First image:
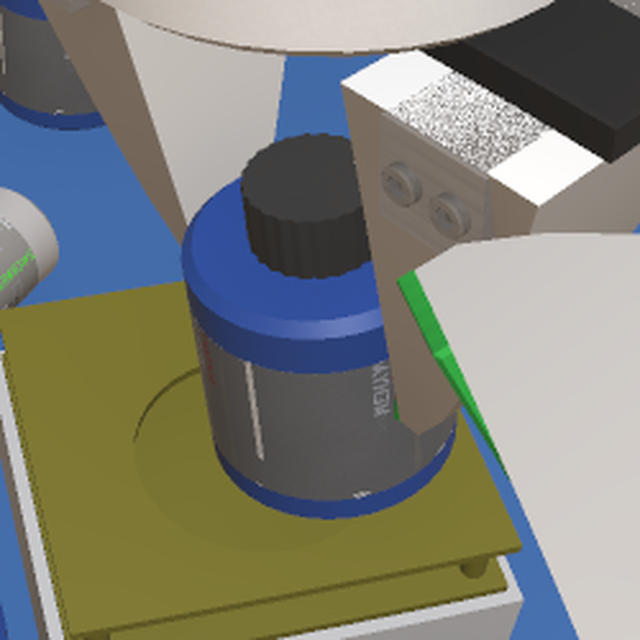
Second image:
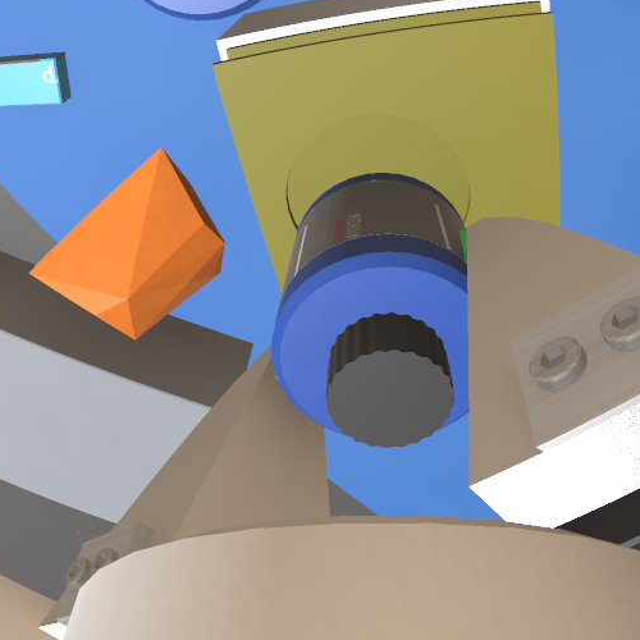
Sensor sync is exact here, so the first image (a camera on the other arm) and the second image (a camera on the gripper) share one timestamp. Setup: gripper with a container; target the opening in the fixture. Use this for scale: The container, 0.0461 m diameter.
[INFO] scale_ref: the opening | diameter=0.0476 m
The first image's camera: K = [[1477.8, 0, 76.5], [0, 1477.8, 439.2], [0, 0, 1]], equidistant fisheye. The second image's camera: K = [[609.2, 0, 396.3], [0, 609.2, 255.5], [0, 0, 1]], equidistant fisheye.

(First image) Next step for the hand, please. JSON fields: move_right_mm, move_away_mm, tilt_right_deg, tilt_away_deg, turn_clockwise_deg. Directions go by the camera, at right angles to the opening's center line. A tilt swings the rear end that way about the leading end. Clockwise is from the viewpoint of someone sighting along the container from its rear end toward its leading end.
{"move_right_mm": -13.7, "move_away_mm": -4.2, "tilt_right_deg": 9, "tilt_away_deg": -1, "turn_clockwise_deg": 0}
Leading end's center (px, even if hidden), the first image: (334, 430)
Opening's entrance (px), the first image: (259, 449)
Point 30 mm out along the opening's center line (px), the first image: (270, 339)
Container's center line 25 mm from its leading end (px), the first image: (326, 335)
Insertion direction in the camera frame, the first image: [0.03, 0.64, 0.77]
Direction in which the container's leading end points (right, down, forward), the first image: [0.18, 0.66, 0.73]
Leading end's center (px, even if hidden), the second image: (381, 253)
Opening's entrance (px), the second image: (377, 199)
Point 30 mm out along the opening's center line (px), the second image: (373, 268)
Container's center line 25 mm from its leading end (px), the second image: (384, 301)
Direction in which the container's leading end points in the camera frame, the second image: [-0.05, -0.44, 0.90]
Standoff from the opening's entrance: 3.5 mm
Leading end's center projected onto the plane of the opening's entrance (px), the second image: (381, 245)
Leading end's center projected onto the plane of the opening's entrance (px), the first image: (332, 441)
